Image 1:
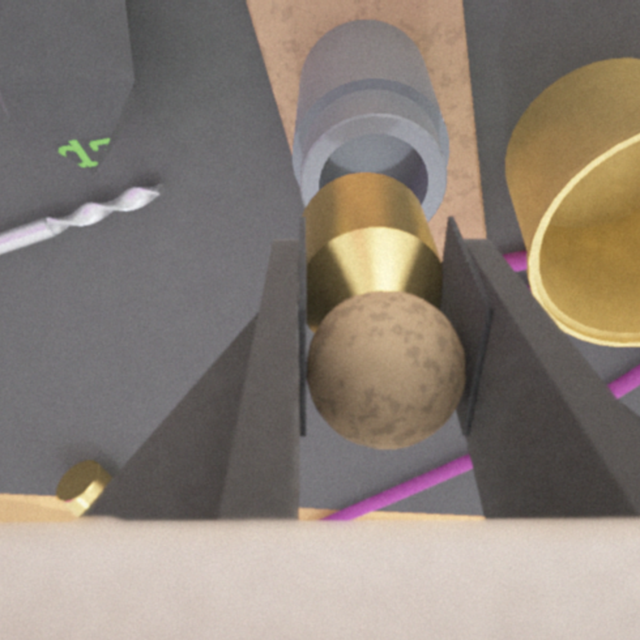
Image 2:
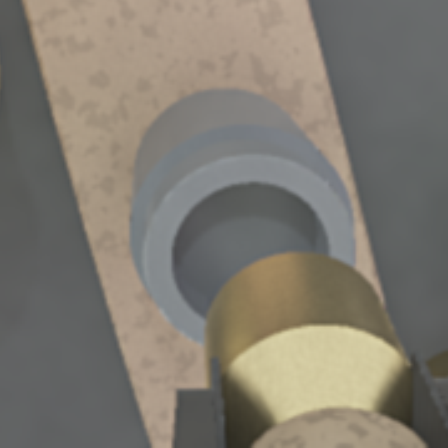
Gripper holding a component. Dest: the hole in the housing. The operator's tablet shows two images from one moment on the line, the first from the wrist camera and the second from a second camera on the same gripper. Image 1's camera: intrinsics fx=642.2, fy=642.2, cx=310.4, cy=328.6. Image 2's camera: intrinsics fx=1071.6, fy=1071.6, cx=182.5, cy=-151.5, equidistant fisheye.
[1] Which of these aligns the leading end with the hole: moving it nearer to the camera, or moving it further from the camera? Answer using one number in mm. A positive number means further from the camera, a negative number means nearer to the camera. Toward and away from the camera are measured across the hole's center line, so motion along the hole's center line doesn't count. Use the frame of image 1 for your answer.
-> 3
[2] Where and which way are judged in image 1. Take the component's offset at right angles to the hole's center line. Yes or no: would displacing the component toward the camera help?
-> No
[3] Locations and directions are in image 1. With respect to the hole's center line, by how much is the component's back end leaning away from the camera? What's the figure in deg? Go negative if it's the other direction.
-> -5
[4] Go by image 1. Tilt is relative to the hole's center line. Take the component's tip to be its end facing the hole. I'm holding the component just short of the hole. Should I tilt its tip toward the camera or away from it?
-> Toward the camera.
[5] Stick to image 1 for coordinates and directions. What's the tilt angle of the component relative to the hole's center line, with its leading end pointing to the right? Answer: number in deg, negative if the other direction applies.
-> -2
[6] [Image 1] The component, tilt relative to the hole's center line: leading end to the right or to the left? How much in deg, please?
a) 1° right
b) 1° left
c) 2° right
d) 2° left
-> d
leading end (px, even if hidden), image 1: x=362, y=231
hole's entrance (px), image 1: x=373, y=186
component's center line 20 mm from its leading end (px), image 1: x=373, y=299
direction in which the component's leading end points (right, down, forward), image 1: [-0.01, -0.57, 0.82]
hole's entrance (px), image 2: x=251, y=258
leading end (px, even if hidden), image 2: x=295, y=333
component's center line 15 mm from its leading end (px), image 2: x=310, y=398
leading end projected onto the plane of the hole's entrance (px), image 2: x=273, y=278
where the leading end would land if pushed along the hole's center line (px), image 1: x=358, y=172
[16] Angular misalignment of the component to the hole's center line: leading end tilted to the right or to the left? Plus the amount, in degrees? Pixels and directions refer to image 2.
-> 3° right
